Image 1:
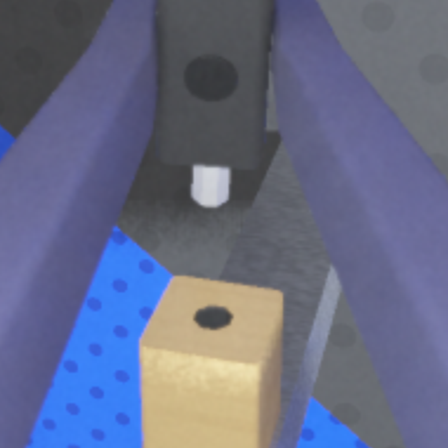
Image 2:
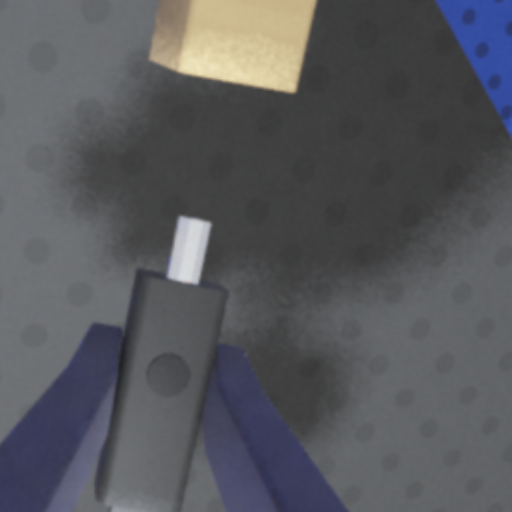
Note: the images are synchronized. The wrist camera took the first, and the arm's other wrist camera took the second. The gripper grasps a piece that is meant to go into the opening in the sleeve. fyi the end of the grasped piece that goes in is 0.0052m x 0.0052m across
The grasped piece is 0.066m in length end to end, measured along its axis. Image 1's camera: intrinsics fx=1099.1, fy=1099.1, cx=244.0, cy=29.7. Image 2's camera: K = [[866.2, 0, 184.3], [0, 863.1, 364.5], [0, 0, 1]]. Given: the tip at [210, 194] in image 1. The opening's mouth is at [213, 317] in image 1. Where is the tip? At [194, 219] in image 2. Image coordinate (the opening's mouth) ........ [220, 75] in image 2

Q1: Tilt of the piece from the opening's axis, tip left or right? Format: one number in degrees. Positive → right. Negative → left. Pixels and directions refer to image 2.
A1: 1
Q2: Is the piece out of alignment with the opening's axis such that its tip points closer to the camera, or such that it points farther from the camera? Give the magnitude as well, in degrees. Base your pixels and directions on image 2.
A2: 11° farther
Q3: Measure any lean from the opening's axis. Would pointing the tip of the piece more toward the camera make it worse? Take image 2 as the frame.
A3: No
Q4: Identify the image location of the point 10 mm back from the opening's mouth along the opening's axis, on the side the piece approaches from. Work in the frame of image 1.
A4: [213, 262]
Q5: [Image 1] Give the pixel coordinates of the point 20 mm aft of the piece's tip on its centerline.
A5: [214, 83]
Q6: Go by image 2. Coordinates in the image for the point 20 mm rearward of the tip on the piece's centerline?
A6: [170, 337]
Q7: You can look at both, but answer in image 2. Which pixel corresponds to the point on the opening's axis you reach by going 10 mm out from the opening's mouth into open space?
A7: [207, 140]
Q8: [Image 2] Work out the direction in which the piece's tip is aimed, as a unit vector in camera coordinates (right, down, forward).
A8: [0.20, -0.96, -0.19]
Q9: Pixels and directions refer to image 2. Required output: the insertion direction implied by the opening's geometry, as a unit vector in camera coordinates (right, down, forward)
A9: [0.19, -0.91, -0.37]
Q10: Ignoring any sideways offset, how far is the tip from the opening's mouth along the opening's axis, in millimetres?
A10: 22.6 mm
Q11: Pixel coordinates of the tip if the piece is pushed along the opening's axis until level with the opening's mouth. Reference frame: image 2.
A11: [222, 76]
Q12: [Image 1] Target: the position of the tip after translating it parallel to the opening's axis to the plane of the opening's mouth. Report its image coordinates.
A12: [211, 321]
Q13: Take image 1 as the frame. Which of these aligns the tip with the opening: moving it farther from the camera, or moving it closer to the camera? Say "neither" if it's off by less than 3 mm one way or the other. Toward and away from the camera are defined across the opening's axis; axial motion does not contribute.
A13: neither
